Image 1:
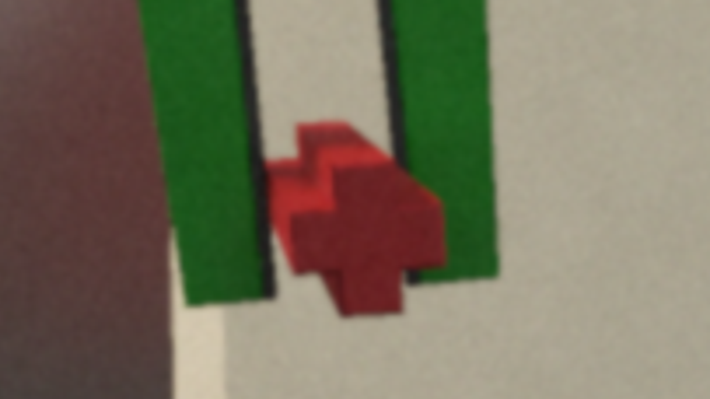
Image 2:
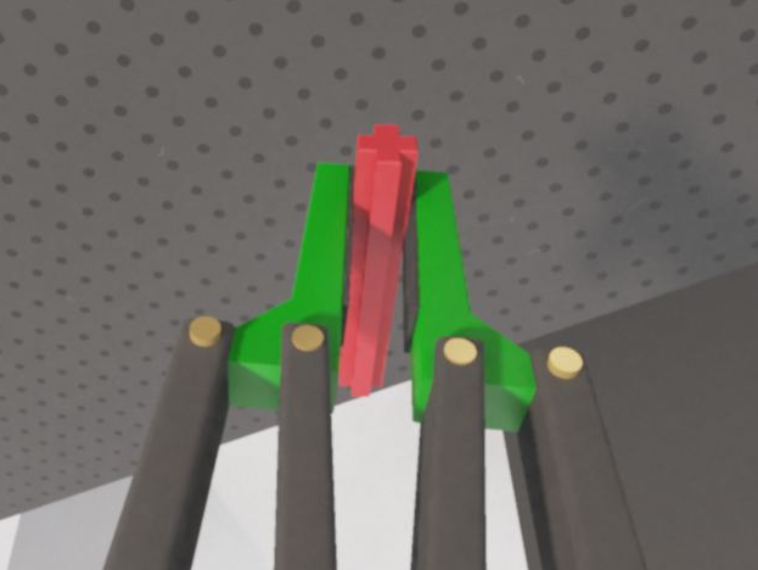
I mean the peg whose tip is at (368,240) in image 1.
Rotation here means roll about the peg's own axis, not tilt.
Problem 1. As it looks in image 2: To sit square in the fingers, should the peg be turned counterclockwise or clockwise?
clockwise
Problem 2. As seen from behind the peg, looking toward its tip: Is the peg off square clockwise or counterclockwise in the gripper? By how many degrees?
counterclockwise, 2.5 degrees
